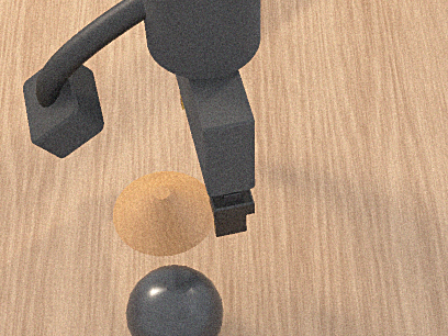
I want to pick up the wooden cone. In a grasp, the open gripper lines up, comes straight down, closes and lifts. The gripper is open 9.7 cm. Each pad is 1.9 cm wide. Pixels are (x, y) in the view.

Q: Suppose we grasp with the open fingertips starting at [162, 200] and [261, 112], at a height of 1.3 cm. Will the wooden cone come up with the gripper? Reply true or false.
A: false
